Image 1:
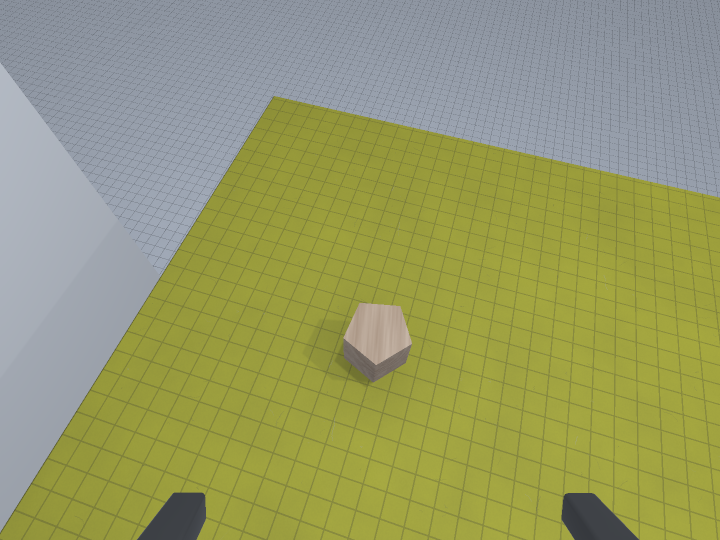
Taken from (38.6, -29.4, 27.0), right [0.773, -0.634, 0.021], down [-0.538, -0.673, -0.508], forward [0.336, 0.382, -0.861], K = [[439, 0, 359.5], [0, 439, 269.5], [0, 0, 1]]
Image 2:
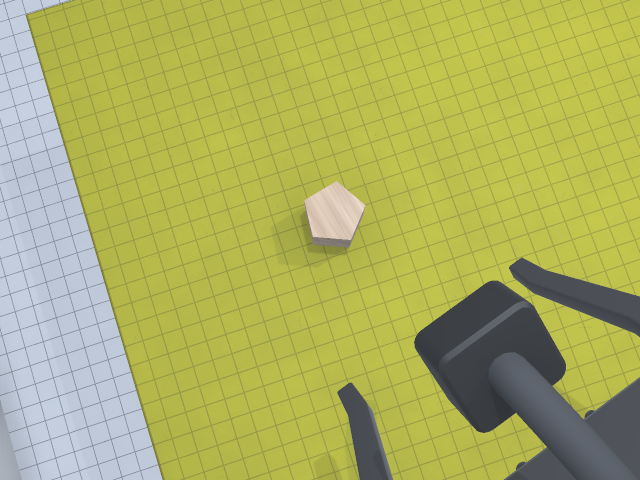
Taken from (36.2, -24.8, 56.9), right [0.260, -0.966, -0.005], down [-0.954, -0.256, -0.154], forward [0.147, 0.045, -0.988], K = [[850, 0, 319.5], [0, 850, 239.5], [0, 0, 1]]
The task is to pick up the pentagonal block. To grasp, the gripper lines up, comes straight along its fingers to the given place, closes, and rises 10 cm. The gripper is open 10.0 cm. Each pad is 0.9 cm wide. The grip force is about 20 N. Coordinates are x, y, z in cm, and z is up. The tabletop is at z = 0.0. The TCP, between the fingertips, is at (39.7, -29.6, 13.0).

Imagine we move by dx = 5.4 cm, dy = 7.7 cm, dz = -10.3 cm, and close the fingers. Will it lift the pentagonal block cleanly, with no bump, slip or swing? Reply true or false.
true

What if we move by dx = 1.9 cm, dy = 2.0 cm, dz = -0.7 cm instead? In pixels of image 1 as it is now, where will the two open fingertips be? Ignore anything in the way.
(233, 410) and (540, 411)

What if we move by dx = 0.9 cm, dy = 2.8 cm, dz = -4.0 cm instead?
(218, 431) and (475, 432)

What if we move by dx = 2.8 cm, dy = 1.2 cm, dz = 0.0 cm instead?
(266, 408) and (586, 410)
